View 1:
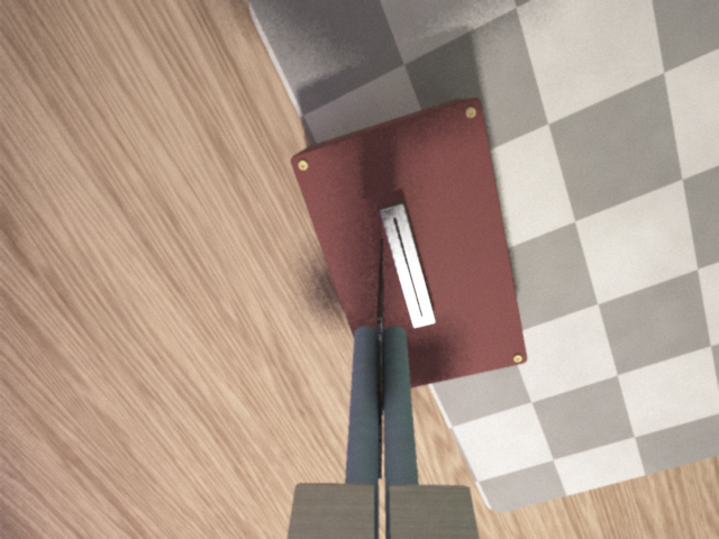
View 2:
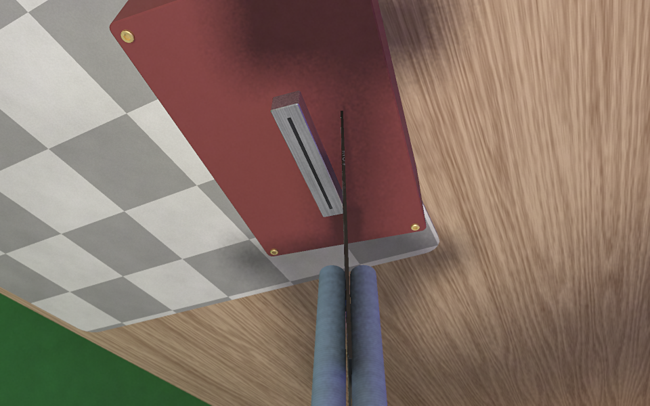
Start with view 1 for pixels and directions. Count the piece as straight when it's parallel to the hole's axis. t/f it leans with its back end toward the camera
true
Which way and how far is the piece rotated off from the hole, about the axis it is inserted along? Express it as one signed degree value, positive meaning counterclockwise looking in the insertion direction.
-15°
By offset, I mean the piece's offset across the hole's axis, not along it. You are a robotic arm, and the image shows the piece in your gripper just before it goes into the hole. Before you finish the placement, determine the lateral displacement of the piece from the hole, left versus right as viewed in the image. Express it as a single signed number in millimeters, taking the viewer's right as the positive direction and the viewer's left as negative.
-14 mm
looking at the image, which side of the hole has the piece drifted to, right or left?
left
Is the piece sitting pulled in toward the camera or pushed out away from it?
Pushed out away from the camera, 8 mm.
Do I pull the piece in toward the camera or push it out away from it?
Pull it in toward the camera, 8 mm.
